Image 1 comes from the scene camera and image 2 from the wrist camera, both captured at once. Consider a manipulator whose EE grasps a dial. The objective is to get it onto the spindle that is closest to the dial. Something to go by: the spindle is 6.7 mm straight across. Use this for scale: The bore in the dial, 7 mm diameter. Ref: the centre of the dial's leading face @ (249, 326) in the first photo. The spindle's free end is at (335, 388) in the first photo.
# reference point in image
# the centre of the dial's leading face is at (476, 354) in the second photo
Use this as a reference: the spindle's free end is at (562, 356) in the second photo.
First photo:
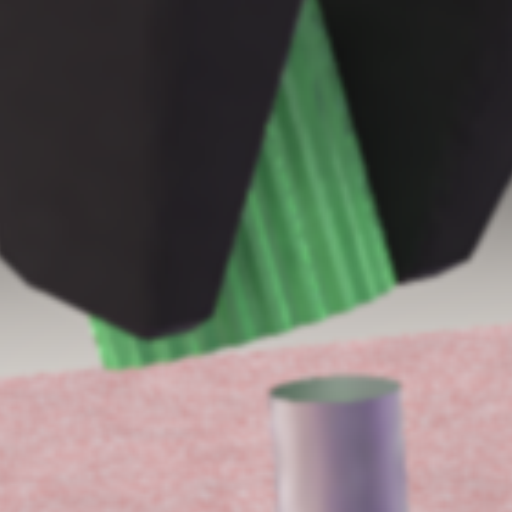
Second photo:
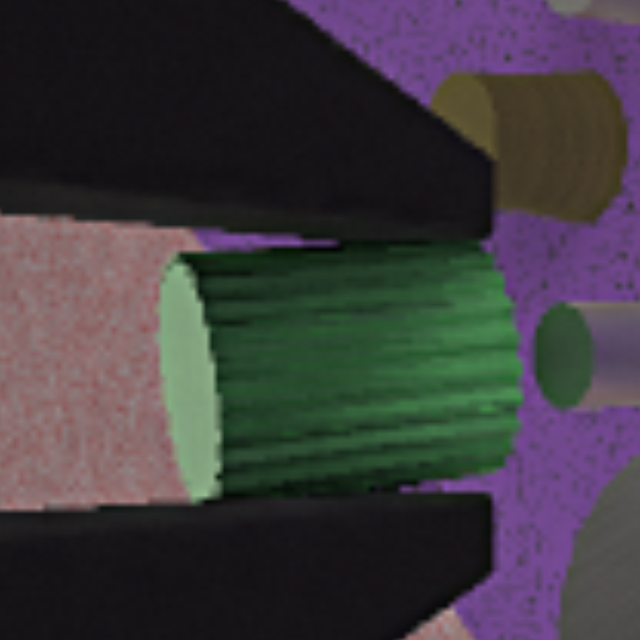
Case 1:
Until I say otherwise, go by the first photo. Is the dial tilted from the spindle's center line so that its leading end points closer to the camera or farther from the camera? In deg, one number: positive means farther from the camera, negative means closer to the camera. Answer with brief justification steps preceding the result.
If it were straight, the dial would be seen about 79° from end-on
It's seen about 84° from end-on
Its rear end leans 84 - 79 = 5° farther from the camera, so its leading end points closer to the camera
Answer: -5
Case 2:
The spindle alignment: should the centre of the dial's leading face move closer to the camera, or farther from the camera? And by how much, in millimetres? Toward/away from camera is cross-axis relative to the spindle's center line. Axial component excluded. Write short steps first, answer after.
The first photo: leading end at (249, 326), spindle at (335, 388)
The second photo: leading end at (476, 354), spindle at (562, 356)
Let g be the gap along the axis, d the offset away from the first photo's camera, and s the offset to the right in the first photo
s ≈ -4.1 mm
In the first photo it looks 3.3 mm out along the axis: 0.98 g + 0.2 d = 3.3
In the second photo it looks -0.3 mm across the axis (down is positive): -0.77 d - 0.64 s = -0.3
Solving: g = 2.6 mm, d = 3.8 mm
Answer: closer, 3.8 mm
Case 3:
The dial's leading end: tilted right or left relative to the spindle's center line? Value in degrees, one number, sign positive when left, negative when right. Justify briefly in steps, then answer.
Leading end at (249, 326)
10 mm back along its center line: (193, 131)
If it were straight, that would be at (235, 126)
The difference has a component of 42.9 px left
At about 20.18 px/mm, that's 42.9 / 20.18 = 2.1 mm
Its rear end leans asin(2.1 / 10) = 12° that way, so its leading end points right
Answer: -12
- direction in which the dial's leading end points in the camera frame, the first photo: [0.26, 0.93, 0.28]
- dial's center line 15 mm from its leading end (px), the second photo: (235, 379)
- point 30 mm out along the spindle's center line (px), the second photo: (73, 370)
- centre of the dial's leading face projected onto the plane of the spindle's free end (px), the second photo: (512, 353)
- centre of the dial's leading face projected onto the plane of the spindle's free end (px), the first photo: (253, 378)
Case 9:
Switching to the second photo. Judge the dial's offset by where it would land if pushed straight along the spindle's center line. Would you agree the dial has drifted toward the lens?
No
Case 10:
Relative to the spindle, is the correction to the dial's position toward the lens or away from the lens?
Toward the lens
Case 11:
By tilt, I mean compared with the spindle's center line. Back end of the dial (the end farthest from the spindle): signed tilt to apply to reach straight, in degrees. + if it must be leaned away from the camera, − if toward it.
-12°
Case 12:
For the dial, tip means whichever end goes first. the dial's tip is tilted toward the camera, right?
yes
